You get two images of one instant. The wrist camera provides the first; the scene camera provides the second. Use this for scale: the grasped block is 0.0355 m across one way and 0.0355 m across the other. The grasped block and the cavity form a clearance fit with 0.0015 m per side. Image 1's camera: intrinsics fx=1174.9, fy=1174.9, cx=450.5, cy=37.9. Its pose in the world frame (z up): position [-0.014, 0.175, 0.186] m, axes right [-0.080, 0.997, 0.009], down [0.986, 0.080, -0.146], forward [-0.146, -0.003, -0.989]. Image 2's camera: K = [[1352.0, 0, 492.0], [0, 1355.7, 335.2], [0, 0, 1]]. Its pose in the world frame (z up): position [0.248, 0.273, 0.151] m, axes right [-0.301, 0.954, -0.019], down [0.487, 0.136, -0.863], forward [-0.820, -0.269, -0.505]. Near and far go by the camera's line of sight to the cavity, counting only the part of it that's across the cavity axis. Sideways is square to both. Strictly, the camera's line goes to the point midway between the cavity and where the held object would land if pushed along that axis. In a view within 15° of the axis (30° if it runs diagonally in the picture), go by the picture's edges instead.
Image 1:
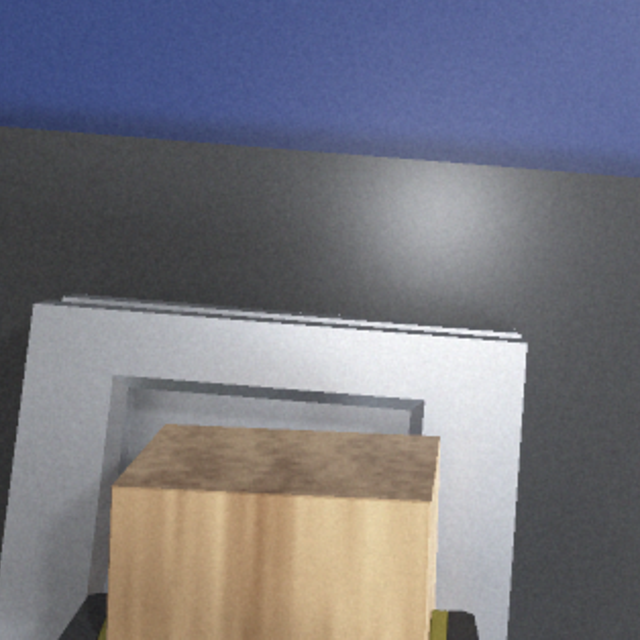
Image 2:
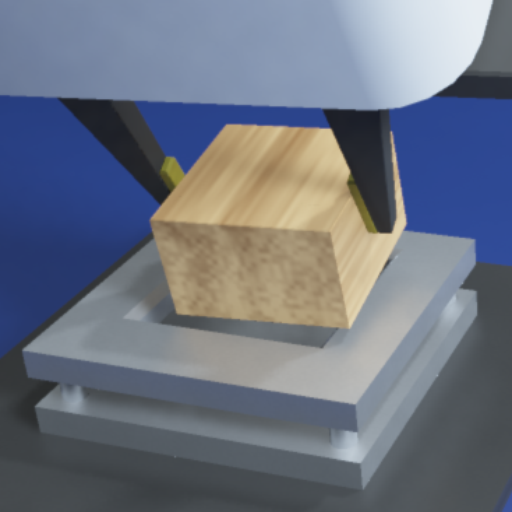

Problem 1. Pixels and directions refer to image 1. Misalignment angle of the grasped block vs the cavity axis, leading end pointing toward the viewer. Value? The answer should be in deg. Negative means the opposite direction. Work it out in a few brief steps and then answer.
Leading end at [297, 568]
10 mm back along its center line: [283, 605]
If it were straight, that would be at [287, 593]
The difference has a component of 12.9 px away from the viewer
At about 8.82 px/mm, that's 12.9 / 8.82 = 1.5 mm
Its back end leans asin(1.5 / 10) = 9° that way, so its leading end points toward the viewer
Answer: +9
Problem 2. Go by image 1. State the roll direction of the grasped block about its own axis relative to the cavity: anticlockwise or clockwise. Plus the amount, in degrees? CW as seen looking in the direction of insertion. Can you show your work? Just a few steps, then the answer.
Across its leading end, its midline runs from [161, 561] to [435, 574]
Matched to the cavity, that would run from [161, 555] to [435, 581]
So it's rolled about 3° anticlockwise
Answer: 3° anticlockwise
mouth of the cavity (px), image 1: [252, 551]
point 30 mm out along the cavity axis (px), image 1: [208, 632]
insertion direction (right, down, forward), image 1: [-0.01, 0.15, 0.99]
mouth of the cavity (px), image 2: [268, 282]
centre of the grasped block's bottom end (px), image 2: [295, 268]
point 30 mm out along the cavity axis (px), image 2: [252, 143]
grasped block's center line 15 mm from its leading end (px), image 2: [281, 204]
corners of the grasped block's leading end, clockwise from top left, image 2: [248, 214], [406, 224], [349, 329], [177, 314]
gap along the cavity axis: 4.3 mm
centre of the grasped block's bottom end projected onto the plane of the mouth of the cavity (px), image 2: [297, 287]
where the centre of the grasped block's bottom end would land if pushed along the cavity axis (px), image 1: [301, 558]
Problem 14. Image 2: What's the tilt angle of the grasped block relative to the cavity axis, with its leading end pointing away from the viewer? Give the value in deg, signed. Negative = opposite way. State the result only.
+6
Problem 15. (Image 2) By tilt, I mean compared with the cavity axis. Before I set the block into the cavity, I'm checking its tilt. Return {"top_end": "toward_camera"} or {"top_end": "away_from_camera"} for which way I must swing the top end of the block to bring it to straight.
{"top_end": "away_from_camera"}
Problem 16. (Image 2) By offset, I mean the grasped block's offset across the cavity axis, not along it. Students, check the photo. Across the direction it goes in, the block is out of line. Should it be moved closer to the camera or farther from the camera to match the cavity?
Farther
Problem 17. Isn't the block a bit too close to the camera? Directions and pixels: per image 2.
Yes
